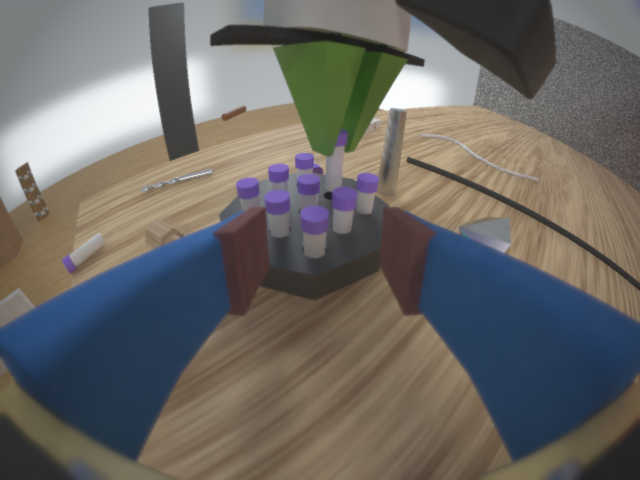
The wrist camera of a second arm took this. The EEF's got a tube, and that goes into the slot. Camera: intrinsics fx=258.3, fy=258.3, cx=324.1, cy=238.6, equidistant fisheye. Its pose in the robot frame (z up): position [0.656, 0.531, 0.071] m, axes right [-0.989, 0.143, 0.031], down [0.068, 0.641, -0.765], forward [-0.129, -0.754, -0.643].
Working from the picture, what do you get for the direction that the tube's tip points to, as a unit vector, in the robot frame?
[0.00, 0.00, -1.00]
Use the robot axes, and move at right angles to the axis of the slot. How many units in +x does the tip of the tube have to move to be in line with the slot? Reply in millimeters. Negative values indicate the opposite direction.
0.3
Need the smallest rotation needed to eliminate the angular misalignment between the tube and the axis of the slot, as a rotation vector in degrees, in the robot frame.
[0, 0, 0]
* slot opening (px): (332, 195)
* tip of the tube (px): (333, 188)
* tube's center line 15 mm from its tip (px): (334, 167)
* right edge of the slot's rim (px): (341, 196)
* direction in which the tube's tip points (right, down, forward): [-0.04, 0.76, 0.64]
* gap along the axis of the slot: 5.2 mm
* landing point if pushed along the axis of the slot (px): (332, 195)
